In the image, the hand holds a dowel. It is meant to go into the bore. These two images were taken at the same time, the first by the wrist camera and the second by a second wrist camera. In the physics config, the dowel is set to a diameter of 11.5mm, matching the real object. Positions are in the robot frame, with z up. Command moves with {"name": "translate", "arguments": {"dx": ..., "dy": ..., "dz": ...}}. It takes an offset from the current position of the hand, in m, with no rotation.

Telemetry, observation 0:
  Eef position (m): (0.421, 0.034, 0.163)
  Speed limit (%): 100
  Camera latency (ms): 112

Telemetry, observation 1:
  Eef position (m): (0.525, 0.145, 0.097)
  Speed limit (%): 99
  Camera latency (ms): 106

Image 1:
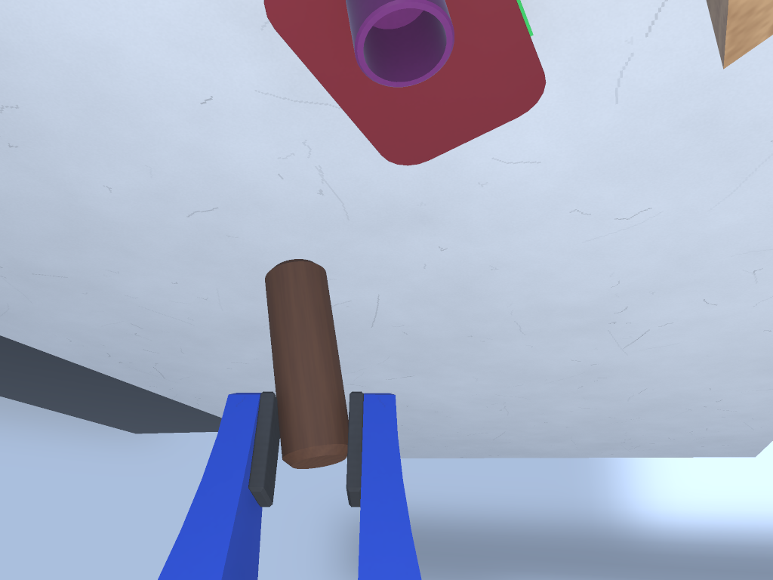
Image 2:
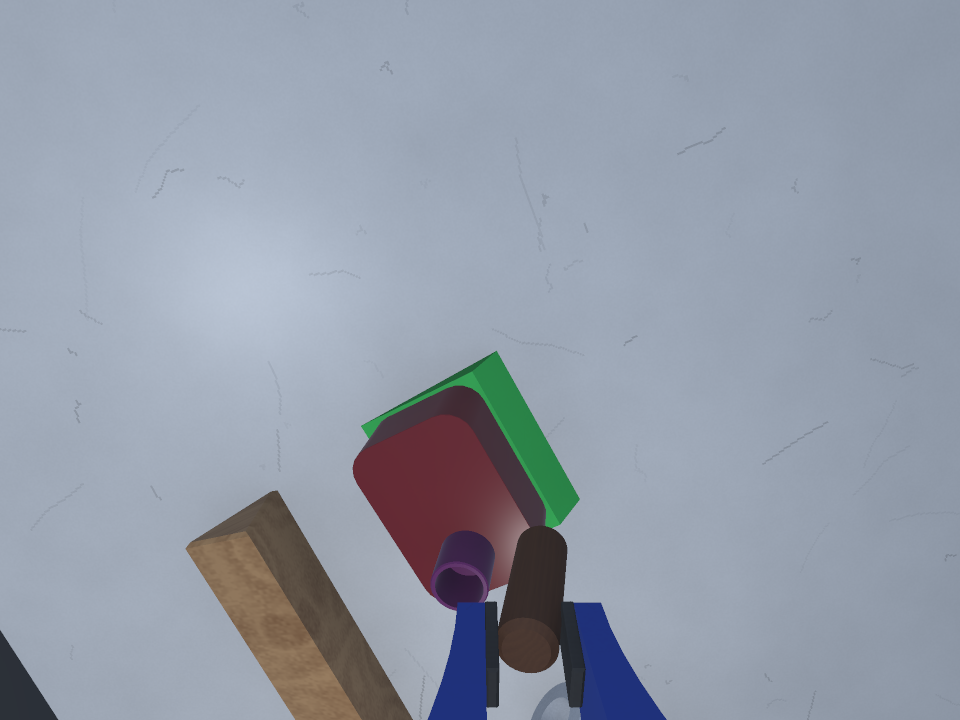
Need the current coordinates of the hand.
(0.525, 0.145, 0.097)
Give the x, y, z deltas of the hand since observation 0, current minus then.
(0.104, 0.111, -0.066)
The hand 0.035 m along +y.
{"name": "translate", "arguments": {"dx": 0.000, "dy": 0.035, "dz": 0.000}}
